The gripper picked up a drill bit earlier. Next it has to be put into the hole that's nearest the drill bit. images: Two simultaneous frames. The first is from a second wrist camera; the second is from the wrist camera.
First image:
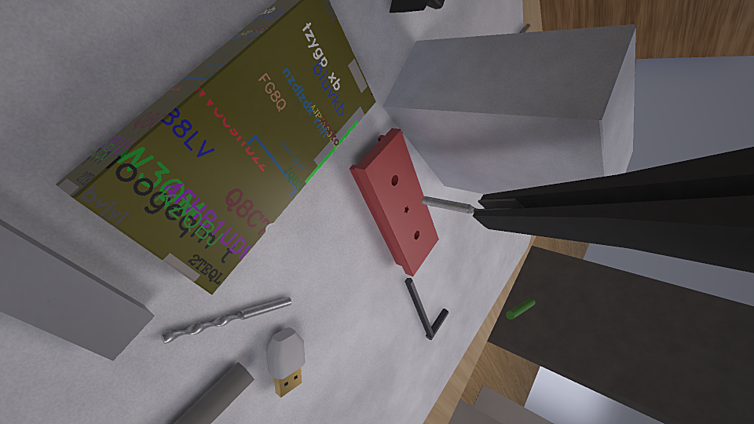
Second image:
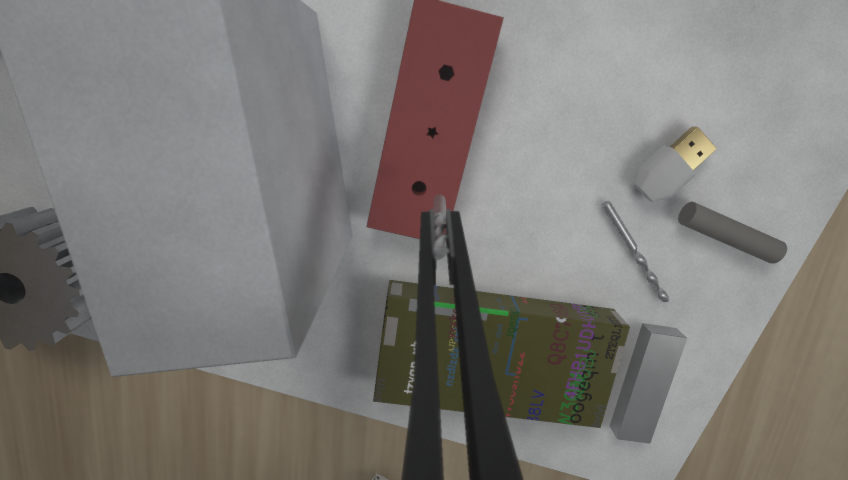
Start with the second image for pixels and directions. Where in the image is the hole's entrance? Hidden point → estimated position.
(419, 188)
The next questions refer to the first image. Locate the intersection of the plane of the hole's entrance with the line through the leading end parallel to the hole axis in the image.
(388, 191)
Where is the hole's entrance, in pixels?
(394, 180)
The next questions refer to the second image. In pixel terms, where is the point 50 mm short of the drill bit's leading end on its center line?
(441, 250)
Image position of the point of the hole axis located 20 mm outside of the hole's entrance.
(419, 199)
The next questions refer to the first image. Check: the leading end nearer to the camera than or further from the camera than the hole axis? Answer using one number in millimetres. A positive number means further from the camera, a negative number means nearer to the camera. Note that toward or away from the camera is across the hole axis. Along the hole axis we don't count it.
-3.0
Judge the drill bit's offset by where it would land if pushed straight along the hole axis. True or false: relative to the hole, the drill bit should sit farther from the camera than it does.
True
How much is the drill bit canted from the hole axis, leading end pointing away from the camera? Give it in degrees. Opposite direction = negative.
1
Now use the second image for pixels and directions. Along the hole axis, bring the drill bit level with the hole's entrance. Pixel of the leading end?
(437, 188)
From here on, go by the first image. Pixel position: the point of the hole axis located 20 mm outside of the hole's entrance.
(428, 187)
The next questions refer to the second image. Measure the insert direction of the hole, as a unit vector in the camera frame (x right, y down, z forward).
[-0.01, -0.29, 0.96]
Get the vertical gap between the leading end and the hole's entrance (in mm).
21.0 mm
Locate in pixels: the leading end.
(439, 199)
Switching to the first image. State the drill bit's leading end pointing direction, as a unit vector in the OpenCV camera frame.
[-0.75, -0.18, 0.63]
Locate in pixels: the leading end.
(423, 200)
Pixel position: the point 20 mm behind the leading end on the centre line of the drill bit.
(462, 207)
